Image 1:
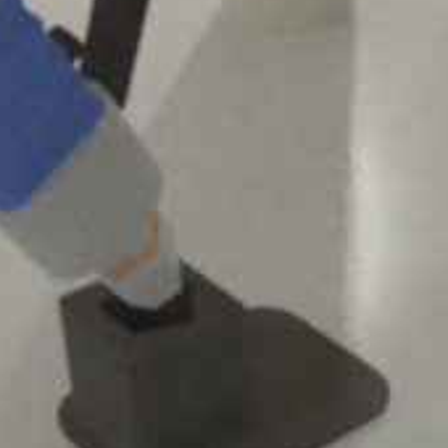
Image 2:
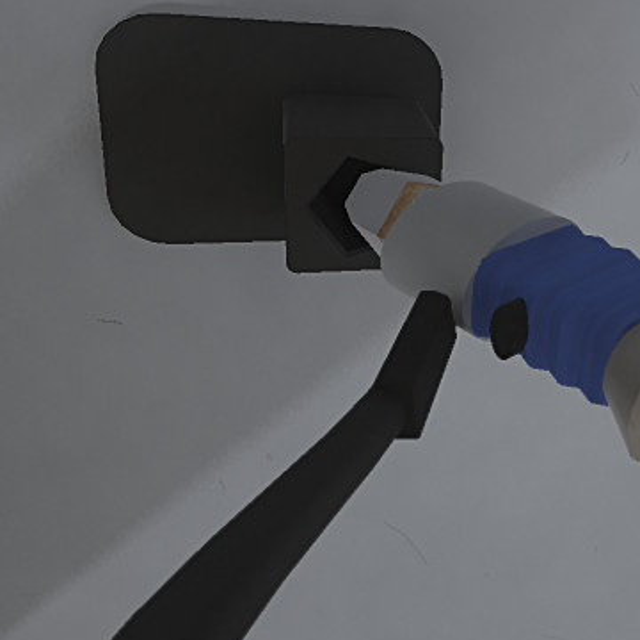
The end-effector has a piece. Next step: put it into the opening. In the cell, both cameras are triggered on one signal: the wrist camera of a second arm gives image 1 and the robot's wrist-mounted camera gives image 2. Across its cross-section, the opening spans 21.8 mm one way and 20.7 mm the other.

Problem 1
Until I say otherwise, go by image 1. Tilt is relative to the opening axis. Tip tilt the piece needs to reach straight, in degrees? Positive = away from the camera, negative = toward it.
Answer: -17°
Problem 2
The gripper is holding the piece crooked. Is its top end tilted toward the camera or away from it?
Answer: toward
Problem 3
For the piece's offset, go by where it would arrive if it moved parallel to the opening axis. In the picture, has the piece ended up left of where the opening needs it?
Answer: No
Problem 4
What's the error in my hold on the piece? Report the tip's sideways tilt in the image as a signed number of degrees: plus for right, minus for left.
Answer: 26°
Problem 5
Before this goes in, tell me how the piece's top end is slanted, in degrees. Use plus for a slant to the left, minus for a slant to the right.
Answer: +26°
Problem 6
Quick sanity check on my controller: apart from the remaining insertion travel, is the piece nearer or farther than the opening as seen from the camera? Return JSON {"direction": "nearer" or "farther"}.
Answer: {"direction": "nearer"}
